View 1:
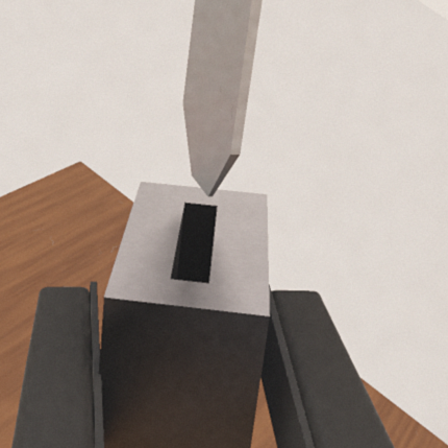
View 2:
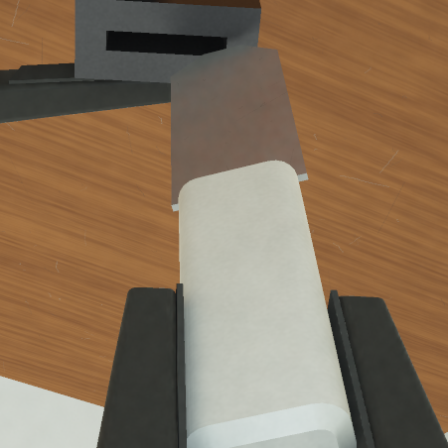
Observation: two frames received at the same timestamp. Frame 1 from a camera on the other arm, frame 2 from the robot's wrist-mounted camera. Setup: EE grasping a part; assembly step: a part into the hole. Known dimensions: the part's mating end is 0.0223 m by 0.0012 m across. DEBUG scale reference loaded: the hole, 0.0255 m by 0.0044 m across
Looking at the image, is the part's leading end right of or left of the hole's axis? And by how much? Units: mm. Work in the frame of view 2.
Right, 11.7 mm
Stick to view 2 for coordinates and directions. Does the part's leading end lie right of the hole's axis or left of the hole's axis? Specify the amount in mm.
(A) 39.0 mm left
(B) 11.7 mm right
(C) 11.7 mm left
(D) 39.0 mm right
B
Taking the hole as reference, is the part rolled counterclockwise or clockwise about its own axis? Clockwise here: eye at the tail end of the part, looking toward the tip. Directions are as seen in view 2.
Counterclockwise
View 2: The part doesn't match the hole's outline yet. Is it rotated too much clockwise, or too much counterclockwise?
It's rotated too much counterclockwise.
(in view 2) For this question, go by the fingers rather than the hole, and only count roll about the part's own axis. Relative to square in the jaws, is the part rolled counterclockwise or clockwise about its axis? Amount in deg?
Counterclockwise, 18°
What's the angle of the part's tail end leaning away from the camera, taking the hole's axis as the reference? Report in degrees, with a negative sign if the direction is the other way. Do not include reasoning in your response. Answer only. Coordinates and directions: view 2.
+1
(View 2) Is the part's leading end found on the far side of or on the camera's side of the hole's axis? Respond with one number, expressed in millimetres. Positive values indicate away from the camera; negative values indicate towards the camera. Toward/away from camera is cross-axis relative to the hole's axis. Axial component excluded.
+1.3
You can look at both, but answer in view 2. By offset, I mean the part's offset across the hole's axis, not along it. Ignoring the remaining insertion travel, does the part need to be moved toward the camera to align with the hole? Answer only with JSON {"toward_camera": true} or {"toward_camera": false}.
{"toward_camera": true}
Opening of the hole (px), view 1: [195, 239]
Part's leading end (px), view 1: [201, 186]
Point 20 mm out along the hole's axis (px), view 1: [213, 77]
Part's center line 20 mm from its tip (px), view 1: [221, 32]
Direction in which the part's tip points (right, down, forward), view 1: [-0.07, 0.91, 0.42]
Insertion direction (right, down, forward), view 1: [-0.05, 0.91, 0.42]
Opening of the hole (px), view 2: [166, 43]
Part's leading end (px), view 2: [222, 51]
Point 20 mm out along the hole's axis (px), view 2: [166, 80]
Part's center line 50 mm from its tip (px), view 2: [235, 163]
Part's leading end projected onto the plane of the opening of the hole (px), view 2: [221, 46]
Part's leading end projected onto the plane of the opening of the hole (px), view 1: [199, 206]
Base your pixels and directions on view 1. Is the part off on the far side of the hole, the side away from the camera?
Yes
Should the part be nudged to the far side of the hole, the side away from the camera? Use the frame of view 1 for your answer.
No
